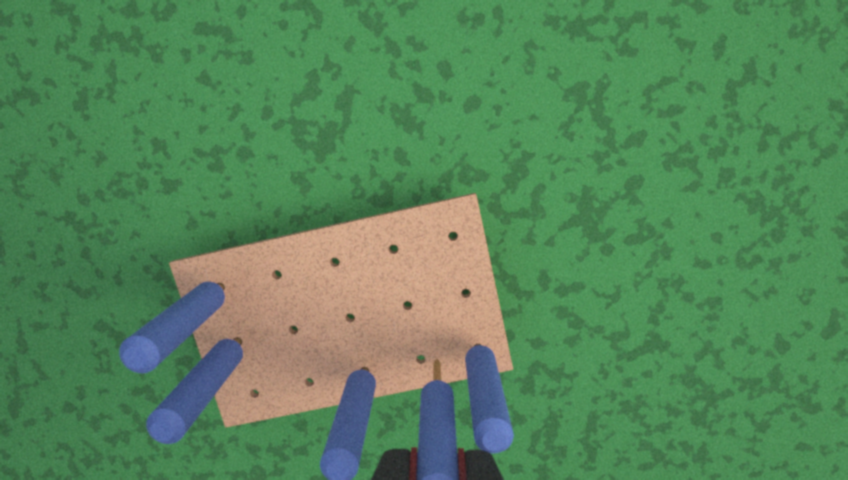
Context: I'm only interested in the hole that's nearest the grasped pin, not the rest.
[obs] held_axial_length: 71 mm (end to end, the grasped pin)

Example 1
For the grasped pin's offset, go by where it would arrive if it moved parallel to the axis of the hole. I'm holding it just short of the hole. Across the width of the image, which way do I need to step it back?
To the left.
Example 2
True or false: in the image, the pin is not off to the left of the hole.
True
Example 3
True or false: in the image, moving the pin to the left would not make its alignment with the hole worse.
True
